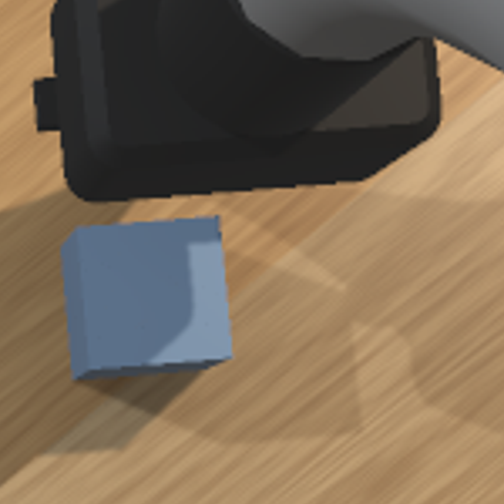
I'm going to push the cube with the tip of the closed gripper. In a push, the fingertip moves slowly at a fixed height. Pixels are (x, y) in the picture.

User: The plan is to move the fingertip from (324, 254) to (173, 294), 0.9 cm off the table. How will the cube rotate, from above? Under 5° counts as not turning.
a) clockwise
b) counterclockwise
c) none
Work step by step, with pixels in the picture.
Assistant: In the picture, it goes mostly left.
The center of mass is at (143, 300). Projected to the push's height, it's at (137, 305).
The push's line passes through the center of mass.
Pushing left, through the center of mass, slides it with almost no turn.
Answer: c
